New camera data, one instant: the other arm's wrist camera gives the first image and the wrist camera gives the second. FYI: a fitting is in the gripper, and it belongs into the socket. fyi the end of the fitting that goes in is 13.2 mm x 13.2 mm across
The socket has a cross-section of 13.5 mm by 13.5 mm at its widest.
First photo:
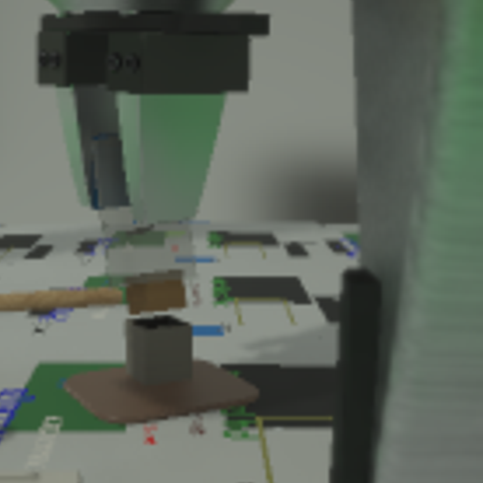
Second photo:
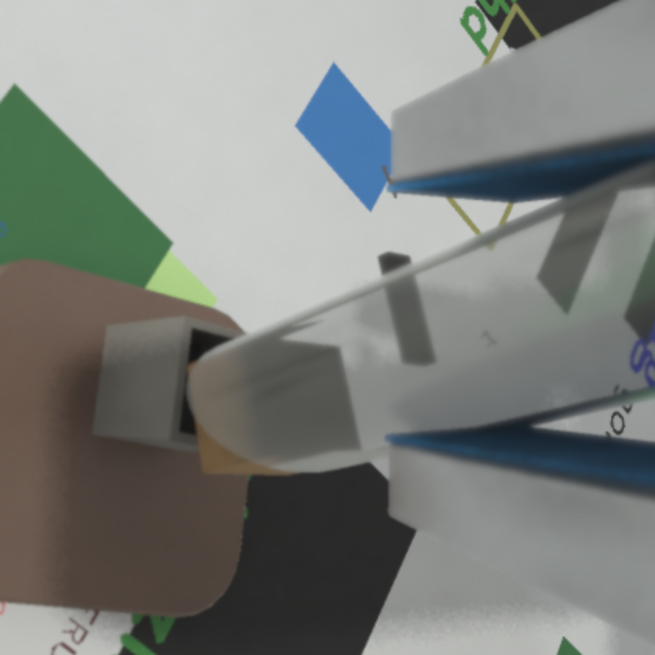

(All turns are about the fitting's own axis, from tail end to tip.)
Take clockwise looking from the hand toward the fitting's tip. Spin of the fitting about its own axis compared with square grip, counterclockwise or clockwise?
Clockwise
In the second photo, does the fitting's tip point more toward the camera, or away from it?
Away
